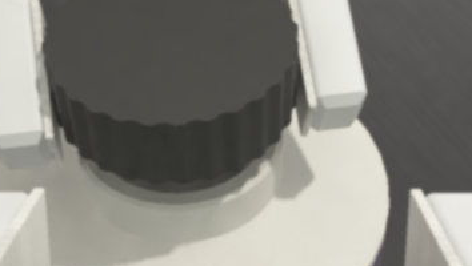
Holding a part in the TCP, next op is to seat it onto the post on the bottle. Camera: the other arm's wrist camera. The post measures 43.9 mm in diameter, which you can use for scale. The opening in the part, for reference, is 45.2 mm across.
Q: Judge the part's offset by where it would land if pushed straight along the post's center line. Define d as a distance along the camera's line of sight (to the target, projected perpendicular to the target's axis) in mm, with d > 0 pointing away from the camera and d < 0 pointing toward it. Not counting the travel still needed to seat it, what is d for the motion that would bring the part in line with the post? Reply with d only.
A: -0.6

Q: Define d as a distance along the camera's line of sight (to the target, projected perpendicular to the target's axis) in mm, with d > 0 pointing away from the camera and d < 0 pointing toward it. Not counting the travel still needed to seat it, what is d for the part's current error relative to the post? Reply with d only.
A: 0.6

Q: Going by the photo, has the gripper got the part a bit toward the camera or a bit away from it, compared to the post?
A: A bit away from the camera, 0.6 mm.
